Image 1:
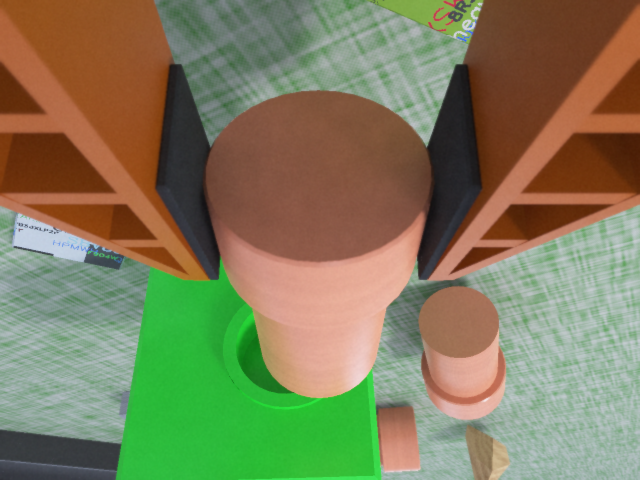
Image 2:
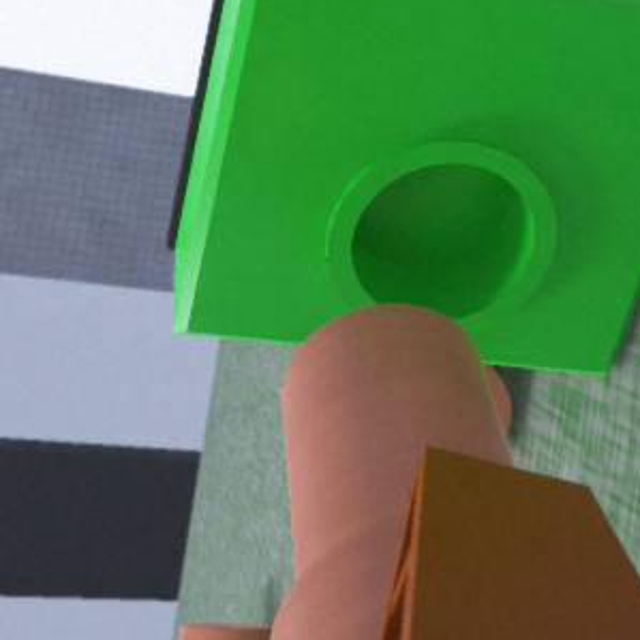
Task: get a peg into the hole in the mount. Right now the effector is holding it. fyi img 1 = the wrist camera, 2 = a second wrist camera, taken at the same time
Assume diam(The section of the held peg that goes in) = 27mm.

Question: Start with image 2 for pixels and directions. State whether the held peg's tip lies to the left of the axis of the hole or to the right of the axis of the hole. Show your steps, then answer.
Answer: Tip at (384, 387), hole at (444, 245)
Gap along the axis ≈ 25.3 mm
Pushed straight in, it lands at (363, 284)
Its miss has a component of 88.2 px to the left
Scale that way ≈ 6.64 px/mm
Offset = 88.2 / 6.64 = 13.3 mm
So: left

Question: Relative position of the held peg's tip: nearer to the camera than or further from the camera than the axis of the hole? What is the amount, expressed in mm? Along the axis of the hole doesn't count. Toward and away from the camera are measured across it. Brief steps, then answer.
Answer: Image 2: tip at (384, 387), hole at (444, 245)
Image 1: tip at (319, 340), hole at (286, 343)
Let g be the gap along the axis, d the offset away from image 2's camera, and s the offset to the right in image 2
s ≈ -13.3 mm
In image 2 it looks 15.7 mm out along the axis: 0.55 g + 0.84 d + 0.05 s = 15.7
In image 1 it looks 7.5 mm across the axis (right is positive): 0.94 d - 0.34 s = 7.5
Solving: g = 24.9 mm, d = 3.2 mm
So: 3.2 mm further
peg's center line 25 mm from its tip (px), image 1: (319, 286)
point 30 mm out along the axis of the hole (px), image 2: (482, 364)
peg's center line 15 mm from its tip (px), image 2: (398, 462)
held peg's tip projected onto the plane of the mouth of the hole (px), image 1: (319, 379)
